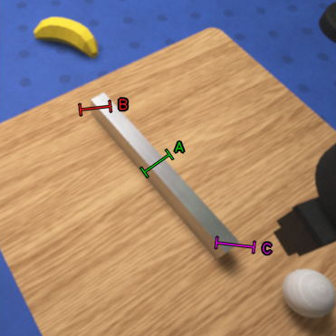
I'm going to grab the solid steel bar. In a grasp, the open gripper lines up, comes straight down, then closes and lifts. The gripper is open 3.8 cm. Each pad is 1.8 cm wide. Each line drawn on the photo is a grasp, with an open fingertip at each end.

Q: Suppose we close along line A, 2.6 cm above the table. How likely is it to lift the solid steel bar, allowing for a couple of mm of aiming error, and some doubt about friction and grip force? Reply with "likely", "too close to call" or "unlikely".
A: likely
